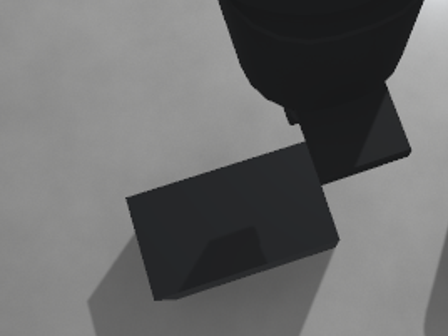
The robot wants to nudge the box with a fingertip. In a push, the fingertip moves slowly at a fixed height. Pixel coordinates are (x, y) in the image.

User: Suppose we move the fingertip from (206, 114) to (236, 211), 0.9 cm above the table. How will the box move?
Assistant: It slides along with almost no turn.
